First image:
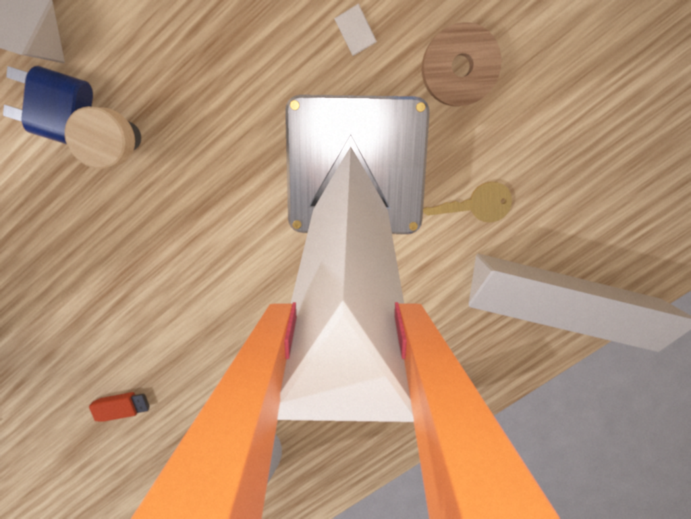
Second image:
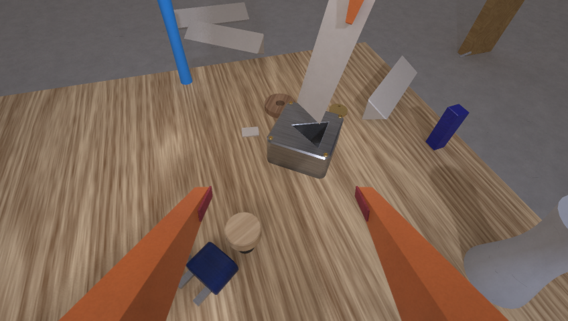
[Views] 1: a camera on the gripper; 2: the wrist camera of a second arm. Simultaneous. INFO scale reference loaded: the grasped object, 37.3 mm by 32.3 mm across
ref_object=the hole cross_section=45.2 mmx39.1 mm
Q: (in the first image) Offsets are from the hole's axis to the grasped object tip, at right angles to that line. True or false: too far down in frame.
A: False
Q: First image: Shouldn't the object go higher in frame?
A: No
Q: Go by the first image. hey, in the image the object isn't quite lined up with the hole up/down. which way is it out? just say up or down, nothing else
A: up
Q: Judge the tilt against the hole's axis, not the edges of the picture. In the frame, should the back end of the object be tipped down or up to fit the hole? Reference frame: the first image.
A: up
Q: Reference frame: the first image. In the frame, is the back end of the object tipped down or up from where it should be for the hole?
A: down
